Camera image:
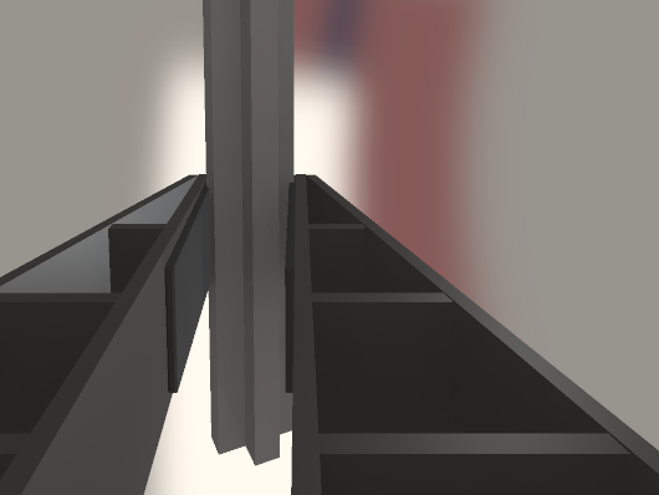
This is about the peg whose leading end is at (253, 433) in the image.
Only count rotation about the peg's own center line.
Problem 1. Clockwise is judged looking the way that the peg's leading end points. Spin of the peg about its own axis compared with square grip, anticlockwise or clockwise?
Anticlockwise
